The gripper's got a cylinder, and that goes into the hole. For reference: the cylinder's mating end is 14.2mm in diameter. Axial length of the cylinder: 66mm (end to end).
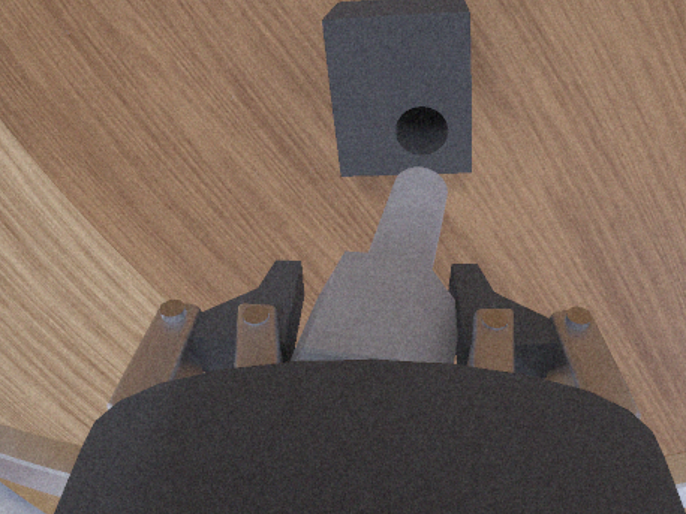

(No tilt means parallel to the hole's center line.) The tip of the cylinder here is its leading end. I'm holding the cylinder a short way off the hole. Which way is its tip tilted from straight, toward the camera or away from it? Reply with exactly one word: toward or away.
toward

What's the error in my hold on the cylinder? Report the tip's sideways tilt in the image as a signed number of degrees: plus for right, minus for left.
8°

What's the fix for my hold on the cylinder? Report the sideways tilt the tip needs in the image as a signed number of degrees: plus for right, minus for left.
-8°

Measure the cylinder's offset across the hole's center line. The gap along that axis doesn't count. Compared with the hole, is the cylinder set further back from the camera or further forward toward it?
Further back
